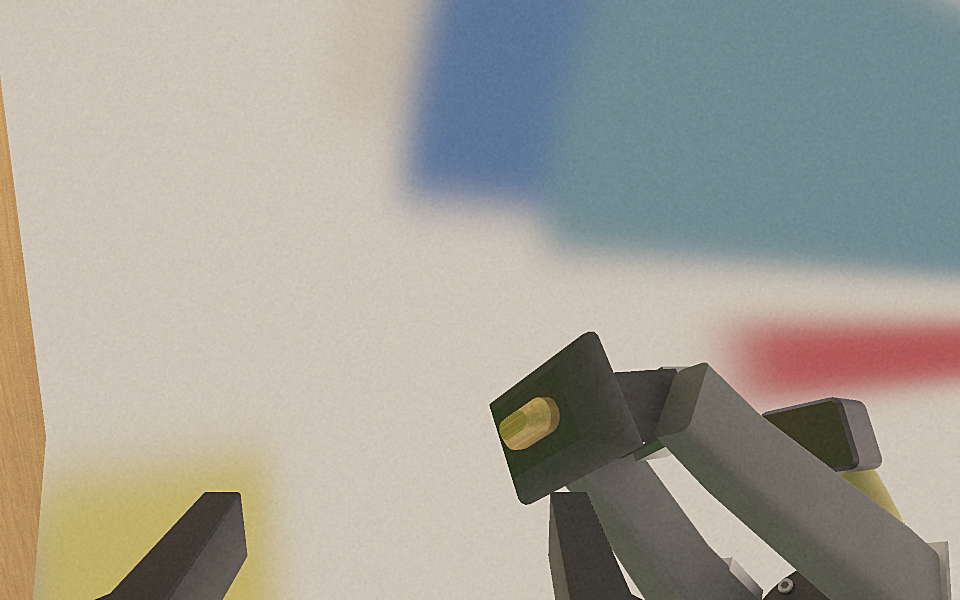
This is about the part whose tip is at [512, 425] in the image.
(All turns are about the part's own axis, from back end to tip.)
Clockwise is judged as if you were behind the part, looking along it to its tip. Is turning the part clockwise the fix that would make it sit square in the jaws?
No
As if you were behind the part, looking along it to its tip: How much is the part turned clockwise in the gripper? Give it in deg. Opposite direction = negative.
11
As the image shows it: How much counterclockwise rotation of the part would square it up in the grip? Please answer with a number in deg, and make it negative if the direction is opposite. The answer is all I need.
-11
